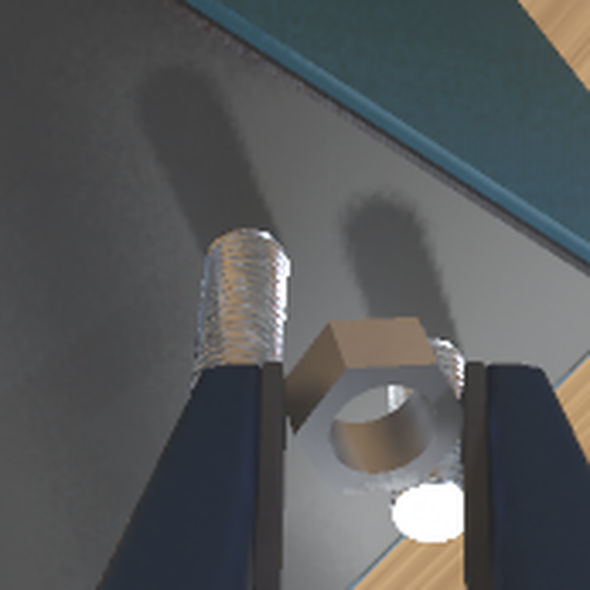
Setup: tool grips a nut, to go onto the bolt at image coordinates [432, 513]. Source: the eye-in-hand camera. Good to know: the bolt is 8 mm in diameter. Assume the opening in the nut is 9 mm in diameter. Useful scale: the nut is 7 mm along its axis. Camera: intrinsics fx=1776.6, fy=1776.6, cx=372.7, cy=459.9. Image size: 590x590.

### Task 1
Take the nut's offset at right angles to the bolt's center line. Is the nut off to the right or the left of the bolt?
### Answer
It's off to the left.
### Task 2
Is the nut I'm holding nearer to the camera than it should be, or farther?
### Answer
It's nearer than it should be.
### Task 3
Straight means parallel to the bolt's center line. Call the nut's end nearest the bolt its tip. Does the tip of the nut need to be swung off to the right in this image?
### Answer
Yes.
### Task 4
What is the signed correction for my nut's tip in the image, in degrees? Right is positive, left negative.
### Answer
13°
